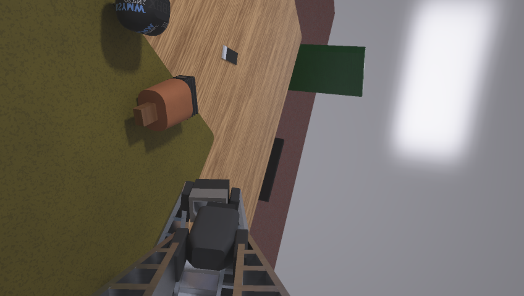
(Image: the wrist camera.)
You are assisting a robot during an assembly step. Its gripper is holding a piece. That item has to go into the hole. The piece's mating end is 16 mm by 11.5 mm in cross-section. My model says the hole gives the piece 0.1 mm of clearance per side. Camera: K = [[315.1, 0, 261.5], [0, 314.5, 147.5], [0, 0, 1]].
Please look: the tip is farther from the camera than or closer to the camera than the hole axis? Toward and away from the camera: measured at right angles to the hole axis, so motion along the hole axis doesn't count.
Closer
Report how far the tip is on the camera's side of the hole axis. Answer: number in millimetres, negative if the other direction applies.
3.2
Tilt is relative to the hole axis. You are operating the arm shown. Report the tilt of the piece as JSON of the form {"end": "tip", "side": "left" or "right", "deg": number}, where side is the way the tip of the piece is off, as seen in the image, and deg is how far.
{"end": "tip", "side": "right", "deg": 2}
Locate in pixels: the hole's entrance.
[207, 210]
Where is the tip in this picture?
[221, 211]
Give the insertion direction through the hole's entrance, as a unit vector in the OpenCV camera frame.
[-0.02, -0.36, 0.93]
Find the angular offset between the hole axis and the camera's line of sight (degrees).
33
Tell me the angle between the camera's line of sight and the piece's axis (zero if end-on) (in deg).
32
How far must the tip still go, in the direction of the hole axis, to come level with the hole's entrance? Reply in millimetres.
3.2 mm
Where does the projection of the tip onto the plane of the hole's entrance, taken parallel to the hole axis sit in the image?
[221, 208]
